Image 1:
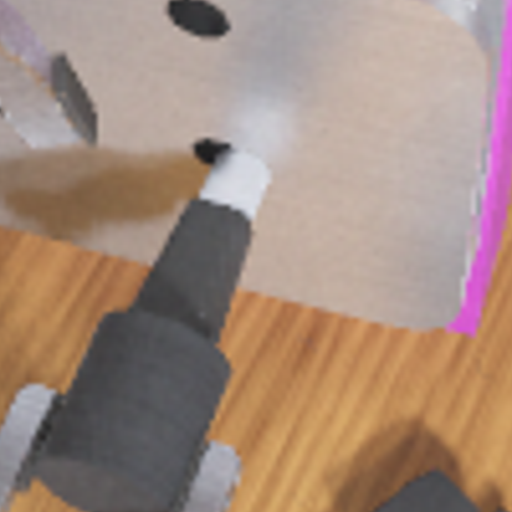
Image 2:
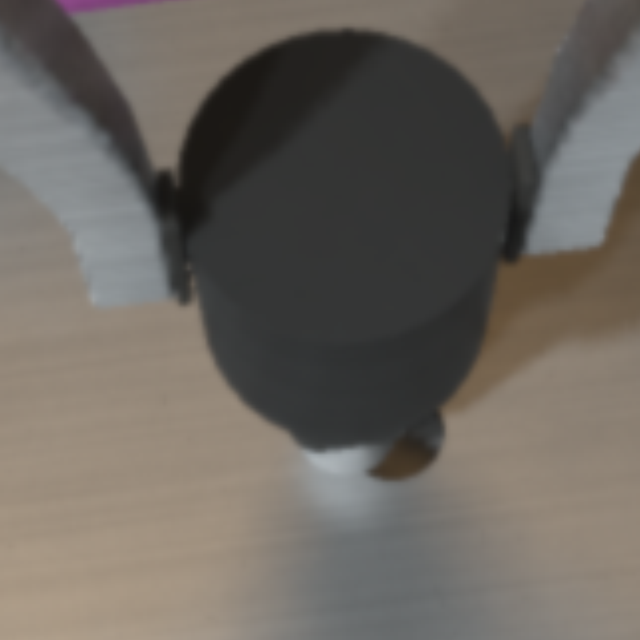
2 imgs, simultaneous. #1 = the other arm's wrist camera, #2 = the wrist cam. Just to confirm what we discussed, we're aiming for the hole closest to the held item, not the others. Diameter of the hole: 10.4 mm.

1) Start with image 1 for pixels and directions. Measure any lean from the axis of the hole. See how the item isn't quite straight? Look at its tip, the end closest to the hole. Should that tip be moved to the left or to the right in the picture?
Left

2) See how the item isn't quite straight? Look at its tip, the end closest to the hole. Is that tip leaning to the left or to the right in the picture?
Right

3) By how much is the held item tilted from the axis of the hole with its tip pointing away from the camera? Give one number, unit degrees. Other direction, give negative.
4

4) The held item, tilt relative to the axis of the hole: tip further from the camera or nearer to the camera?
Further

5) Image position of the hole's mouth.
(220, 156)

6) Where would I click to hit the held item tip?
(243, 167)

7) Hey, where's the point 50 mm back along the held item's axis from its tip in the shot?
(139, 408)

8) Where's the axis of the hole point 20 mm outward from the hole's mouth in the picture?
(183, 252)

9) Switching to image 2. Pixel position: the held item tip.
(346, 426)

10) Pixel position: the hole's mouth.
(392, 430)

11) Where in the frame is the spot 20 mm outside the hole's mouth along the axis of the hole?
(387, 358)

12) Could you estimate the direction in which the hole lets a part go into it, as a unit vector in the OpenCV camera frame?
[0.07, 0.38, 0.92]

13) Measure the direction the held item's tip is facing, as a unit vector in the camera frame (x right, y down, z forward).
[0.03, 0.31, 0.95]

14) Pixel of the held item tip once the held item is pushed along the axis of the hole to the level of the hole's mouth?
(346, 427)

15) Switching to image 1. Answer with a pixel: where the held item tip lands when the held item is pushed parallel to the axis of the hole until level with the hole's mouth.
(244, 164)
